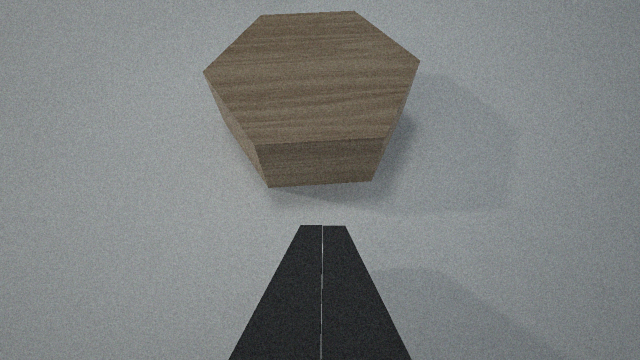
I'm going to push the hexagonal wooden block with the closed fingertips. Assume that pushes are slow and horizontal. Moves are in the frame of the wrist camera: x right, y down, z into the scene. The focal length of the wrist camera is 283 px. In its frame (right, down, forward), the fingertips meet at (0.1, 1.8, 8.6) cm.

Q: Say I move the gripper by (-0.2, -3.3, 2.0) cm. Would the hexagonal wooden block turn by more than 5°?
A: No.
